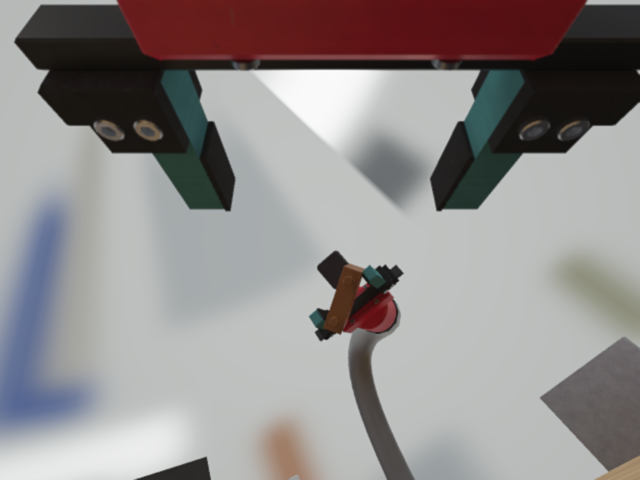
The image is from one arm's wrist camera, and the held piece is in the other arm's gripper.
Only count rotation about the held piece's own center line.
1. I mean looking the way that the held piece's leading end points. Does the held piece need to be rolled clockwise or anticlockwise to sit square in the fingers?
Anticlockwise

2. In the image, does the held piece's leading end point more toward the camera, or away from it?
Toward

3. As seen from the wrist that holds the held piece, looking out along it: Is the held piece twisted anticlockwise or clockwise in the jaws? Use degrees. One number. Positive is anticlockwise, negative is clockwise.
-31
